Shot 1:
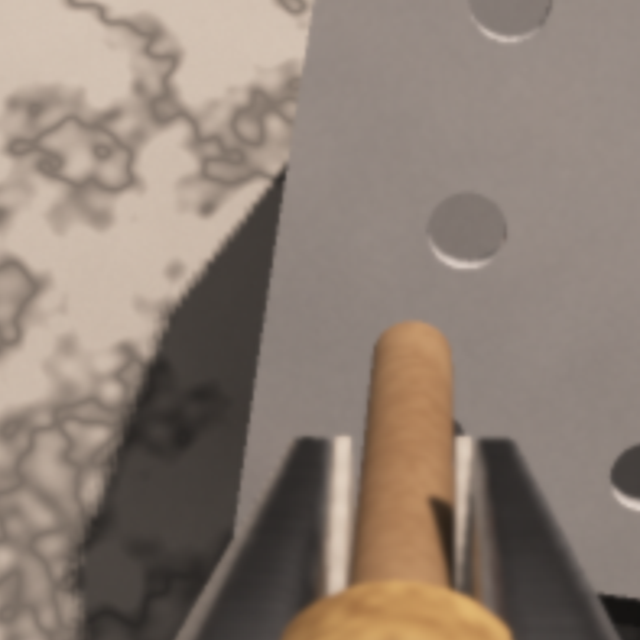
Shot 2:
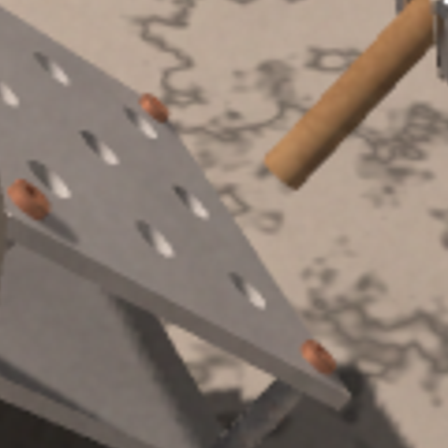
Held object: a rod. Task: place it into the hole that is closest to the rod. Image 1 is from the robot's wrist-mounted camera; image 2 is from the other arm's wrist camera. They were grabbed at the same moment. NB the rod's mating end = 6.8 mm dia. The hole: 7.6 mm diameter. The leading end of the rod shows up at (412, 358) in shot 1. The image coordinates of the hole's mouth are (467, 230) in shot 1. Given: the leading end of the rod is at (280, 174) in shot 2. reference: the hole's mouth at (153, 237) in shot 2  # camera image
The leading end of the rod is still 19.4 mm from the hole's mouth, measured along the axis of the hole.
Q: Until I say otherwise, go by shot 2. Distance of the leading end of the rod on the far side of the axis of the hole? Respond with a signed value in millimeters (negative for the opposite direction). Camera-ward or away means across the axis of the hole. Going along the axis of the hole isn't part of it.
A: 2
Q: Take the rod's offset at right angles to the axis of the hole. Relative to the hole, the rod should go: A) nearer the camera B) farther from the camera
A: A
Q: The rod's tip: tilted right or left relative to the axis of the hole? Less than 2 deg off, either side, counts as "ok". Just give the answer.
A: ok
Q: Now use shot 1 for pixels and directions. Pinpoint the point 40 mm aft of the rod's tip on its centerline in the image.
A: (402, 583)
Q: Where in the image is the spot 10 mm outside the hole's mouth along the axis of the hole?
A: (468, 263)
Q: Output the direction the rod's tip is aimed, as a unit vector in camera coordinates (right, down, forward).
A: [0.00, -0.32, 0.95]
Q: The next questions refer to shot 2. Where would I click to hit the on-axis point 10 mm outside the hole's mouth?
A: (199, 188)
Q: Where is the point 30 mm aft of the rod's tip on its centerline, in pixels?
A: (420, 25)
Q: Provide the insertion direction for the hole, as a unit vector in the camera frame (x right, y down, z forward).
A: [-0.68, 0.73, 0.07]
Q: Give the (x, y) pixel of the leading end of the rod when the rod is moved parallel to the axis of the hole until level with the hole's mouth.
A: (191, 269)
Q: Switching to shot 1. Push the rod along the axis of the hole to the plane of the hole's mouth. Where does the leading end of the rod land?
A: (415, 285)
